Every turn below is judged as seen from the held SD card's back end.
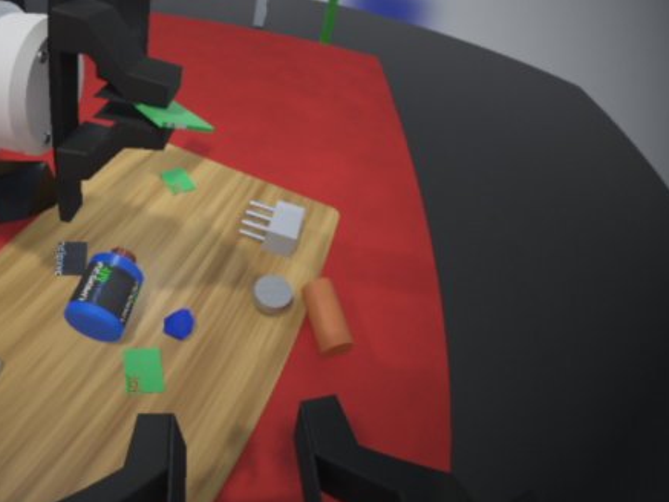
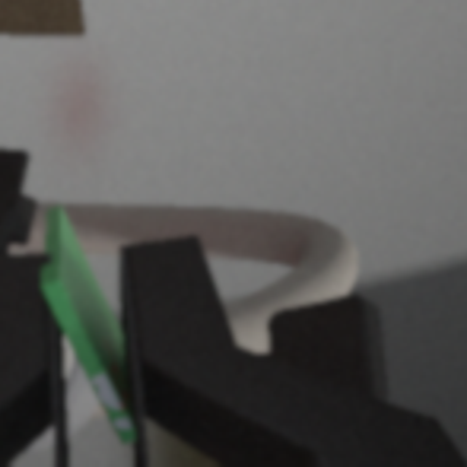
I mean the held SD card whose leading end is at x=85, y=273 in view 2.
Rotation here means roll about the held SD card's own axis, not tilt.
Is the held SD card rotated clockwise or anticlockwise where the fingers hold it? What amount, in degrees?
Anticlockwise, 18°
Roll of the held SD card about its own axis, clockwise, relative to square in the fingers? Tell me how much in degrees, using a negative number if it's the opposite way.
-18
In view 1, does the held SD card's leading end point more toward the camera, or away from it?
Toward
